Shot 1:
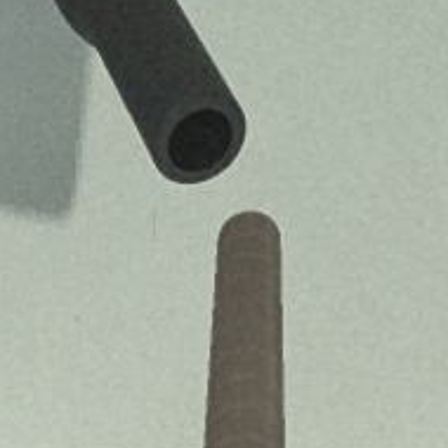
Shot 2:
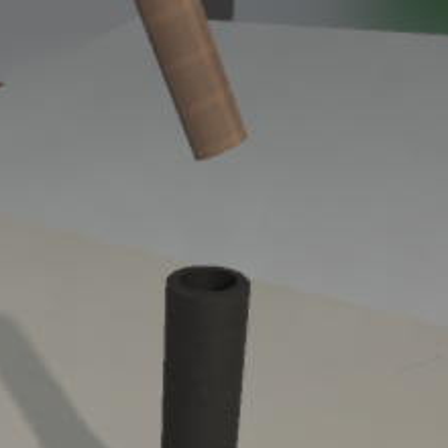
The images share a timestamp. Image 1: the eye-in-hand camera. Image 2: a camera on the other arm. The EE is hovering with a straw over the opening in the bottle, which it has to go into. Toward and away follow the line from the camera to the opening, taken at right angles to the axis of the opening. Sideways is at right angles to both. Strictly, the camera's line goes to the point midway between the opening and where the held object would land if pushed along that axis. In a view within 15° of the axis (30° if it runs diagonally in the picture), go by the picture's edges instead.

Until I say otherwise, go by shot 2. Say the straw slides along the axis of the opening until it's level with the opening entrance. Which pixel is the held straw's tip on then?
x=213, y=283
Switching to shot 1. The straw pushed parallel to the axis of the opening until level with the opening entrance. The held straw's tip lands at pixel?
x=199, y=152
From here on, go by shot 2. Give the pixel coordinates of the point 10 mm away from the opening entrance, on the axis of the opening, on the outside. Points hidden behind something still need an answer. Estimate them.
x=211, y=217
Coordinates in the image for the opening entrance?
x=208, y=279
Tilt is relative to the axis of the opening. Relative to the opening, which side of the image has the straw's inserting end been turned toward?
Right
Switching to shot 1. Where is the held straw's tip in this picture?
x=249, y=242
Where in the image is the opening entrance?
x=200, y=141
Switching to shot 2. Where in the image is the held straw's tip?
x=221, y=147
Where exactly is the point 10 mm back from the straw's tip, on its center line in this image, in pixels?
x=195, y=78
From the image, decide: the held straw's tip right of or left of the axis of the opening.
Right
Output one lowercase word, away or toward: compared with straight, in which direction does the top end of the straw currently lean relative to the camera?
away
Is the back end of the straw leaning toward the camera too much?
No
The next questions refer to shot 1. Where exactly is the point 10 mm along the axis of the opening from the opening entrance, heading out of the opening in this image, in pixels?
x=223, y=183
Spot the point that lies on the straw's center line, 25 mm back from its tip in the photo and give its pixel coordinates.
x=246, y=330
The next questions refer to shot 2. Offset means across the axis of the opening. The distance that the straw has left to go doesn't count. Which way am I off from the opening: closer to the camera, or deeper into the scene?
Closer to the camera.
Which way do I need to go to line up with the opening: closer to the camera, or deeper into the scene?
Deeper into the scene.
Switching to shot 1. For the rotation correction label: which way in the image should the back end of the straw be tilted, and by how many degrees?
Right, 11°
